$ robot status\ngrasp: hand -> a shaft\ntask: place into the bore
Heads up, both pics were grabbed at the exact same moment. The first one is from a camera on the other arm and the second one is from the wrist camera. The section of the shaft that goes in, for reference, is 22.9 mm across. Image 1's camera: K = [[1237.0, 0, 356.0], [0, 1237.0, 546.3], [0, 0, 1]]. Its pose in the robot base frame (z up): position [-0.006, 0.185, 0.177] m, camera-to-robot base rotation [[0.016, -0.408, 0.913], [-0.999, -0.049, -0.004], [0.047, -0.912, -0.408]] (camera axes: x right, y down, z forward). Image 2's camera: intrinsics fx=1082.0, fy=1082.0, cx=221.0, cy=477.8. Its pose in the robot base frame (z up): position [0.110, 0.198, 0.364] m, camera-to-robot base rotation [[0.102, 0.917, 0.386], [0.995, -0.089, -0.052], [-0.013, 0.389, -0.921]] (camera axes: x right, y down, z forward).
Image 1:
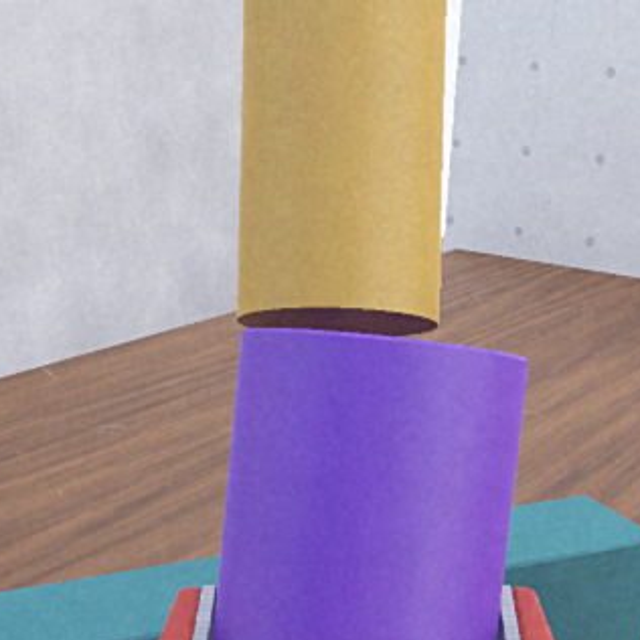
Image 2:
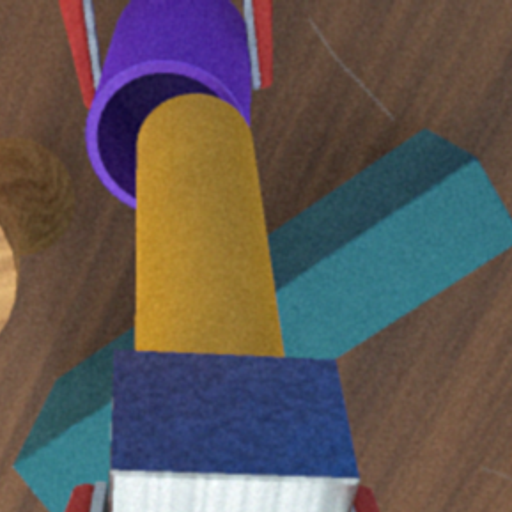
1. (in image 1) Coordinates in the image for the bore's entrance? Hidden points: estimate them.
(385, 345)

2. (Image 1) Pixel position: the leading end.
(337, 323)

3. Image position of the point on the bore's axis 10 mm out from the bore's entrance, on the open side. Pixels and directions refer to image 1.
(394, 255)

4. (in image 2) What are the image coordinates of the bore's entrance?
(167, 142)

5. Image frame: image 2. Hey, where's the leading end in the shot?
(195, 149)

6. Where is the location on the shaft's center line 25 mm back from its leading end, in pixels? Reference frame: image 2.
(200, 217)

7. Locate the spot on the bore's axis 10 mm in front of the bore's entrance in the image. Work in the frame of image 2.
(163, 165)

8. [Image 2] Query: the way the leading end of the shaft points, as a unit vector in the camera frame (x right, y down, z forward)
[-0.05, -0.71, 0.70]

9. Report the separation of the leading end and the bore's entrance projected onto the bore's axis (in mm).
1.9

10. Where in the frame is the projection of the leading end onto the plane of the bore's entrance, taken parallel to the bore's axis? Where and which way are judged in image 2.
(195, 145)

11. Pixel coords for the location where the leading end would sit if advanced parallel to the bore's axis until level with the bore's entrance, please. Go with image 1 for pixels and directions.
(336, 341)

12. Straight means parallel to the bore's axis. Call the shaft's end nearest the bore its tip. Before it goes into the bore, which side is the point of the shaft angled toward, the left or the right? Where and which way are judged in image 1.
It's angled toward the right.

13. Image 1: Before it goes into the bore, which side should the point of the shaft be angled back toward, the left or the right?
It should be angled back toward the left.

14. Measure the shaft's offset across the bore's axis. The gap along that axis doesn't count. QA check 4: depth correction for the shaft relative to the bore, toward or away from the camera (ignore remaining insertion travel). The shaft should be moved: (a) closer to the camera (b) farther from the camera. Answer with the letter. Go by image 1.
a

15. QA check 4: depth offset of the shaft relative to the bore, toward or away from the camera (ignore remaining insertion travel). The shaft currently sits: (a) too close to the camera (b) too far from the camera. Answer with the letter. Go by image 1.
b

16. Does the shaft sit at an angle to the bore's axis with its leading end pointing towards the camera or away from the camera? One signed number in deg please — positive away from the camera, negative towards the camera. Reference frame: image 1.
-4

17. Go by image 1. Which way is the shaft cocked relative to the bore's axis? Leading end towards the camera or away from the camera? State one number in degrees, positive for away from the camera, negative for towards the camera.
-4
